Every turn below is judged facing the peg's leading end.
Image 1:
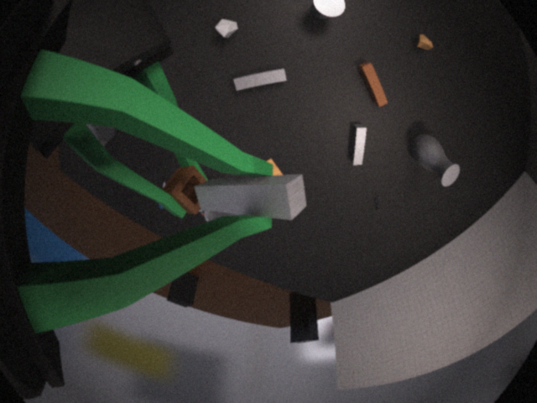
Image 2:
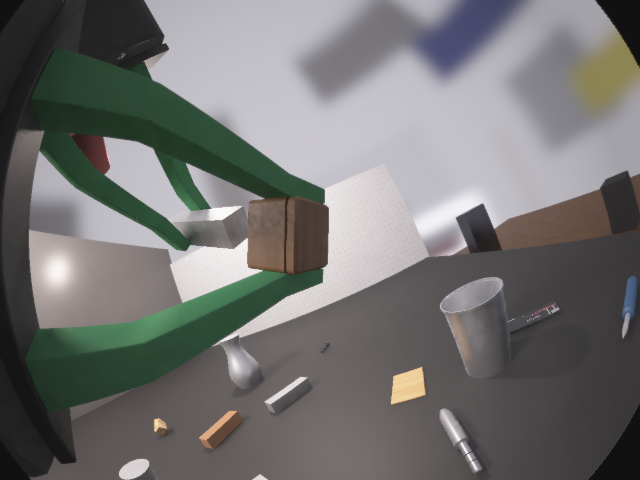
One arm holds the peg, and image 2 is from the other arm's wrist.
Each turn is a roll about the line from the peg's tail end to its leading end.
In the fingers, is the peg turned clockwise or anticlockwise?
clockwise
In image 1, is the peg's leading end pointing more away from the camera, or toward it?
away
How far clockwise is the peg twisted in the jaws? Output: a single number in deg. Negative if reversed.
21.4
